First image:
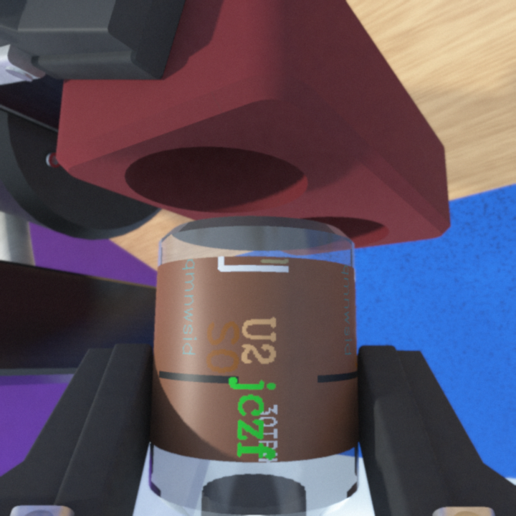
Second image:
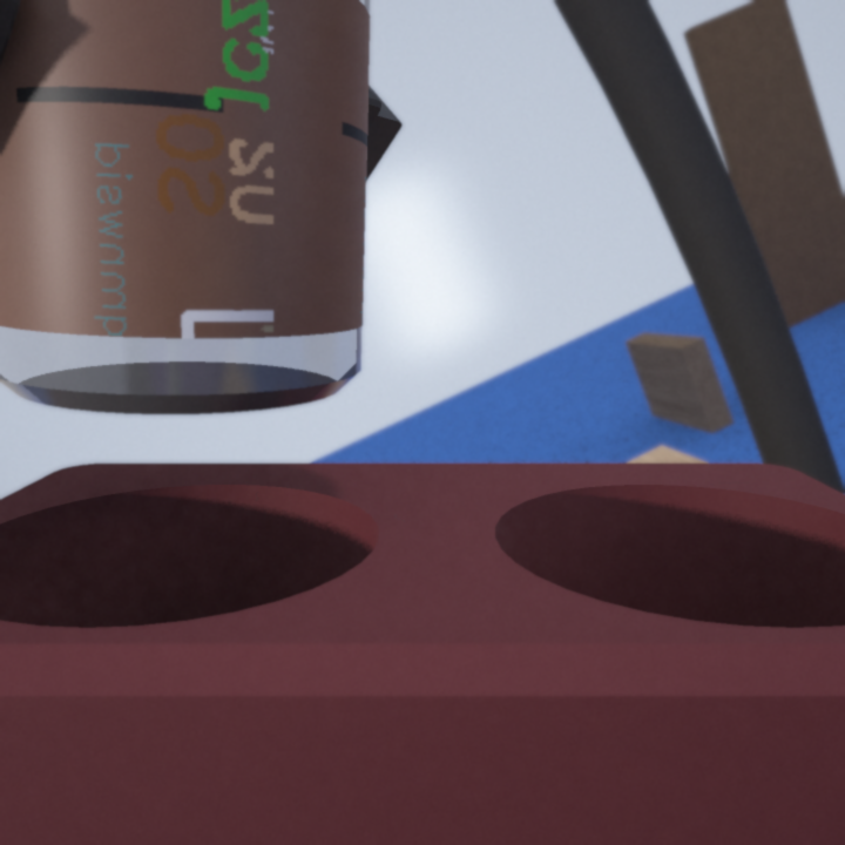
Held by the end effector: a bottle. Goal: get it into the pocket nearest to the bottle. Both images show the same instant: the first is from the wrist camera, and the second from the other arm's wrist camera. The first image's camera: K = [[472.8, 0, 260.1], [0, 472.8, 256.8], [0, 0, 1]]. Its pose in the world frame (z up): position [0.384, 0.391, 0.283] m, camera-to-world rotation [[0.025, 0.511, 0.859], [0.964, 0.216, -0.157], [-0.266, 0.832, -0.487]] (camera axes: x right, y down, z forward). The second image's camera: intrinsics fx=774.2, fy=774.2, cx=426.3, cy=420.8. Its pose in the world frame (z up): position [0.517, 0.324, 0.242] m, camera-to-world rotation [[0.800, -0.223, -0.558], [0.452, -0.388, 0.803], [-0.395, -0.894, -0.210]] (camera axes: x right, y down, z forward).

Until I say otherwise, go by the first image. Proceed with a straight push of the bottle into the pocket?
Not yet. Swing the bottle's rear end 3° towards the camera, pivoting on its leading end. Move the bottle 7.6 mm left and 7.7 mm away from the camera. Then push it straight in.
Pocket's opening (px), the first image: (217, 185)
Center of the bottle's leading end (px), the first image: (256, 236)
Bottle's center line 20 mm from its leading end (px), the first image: (255, 349)
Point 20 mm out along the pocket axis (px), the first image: (214, 284)
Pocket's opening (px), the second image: (175, 537)
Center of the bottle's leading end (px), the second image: (187, 383)
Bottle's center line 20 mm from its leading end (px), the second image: (182, 172)
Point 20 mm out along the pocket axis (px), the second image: (161, 309)
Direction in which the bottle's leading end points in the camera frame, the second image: [-0.04, 0.98, 0.21]
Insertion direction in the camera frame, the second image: [0.00, 0.98, 0.18]
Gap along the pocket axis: 12.3 mm
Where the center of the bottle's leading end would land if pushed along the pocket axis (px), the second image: (193, 503)
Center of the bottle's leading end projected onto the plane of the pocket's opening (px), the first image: (257, 172)
